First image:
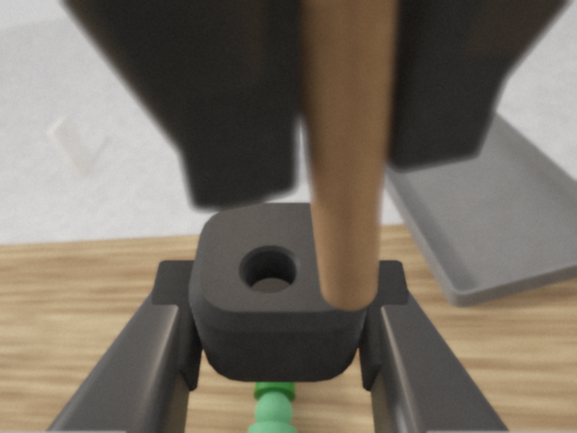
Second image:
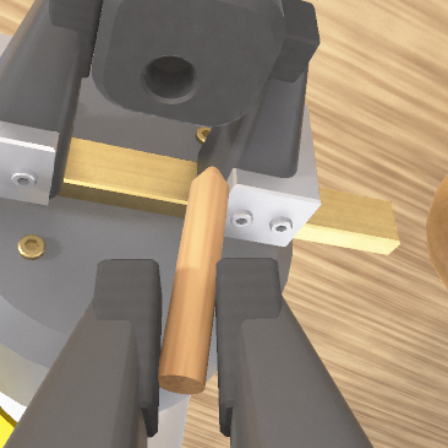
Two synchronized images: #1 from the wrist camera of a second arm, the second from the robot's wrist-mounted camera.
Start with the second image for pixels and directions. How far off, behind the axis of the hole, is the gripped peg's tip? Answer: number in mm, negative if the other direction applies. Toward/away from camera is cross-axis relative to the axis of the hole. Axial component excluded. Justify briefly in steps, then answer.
The second image: tip at (212, 170), hole at (170, 80)
The first image: tip at (349, 302), hole at (269, 268)
Let g be the gap along the axis, d the offset away from the second image's camera, and s the offset to the right in the second image
s ≈ 6.0 mm
In the second image it looks 12.9 mm out along the axis: 0.61 g + 0.79 d - 0.05 s = 12.9
In the first image it looks -4.1 mm out along the axis: 0.63 g - 0.76 d + 0.17 s = -4.1
Solving: g = 6.2 mm, d = 11.9 mm
Final answer: +11.9
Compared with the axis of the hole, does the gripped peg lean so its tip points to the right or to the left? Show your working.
Tip at (212, 170)
30 mm back along its center line: (183, 361)
If it were straight, that would be at (219, 360)
The difference has a component of 36.1 px to the left
At about 8.59 px/mm, that's 36.1 / 8.59 = 4.2 mm
Its rear end leans asin(4.2 / 30) = 8° that way, so its tip points to the right
Final answer: right
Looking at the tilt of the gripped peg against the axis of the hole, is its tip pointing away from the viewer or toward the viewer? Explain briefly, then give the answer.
If it were straight, the gripped peg would be seen about 47° from end-on
It's seen about 49° from end-on
Its rear end leans 49 - 47 = 2° away from the viewer, so its tip points toward the viewer
Final answer: toward
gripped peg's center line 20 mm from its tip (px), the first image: (345, 165)
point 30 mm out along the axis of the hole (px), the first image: (259, 49)
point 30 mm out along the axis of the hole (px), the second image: (164, 256)
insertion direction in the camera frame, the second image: [0.00, -0.76, 0.65]
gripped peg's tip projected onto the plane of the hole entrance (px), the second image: (211, 141)
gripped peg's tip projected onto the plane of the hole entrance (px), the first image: (344, 332)
